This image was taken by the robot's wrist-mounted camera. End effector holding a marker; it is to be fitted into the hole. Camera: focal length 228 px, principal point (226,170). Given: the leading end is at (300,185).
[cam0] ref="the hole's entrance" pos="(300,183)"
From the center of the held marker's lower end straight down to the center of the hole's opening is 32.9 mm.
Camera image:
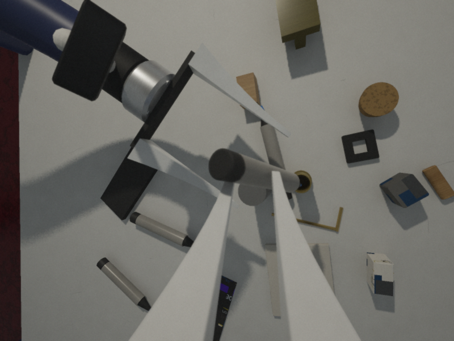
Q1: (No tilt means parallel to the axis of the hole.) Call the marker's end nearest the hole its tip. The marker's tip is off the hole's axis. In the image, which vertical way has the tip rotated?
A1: Down
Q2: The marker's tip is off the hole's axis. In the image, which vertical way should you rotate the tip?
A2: Up
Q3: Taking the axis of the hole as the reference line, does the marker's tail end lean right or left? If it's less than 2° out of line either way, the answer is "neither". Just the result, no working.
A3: Left
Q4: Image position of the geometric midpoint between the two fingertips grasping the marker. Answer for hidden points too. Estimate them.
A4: (253,172)
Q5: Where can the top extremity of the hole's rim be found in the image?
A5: (301,174)
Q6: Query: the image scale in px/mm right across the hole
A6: 0.9
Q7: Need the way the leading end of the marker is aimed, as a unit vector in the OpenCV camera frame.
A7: [0.60, 0.14, 0.79]
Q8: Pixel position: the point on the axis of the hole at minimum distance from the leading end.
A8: (300,186)
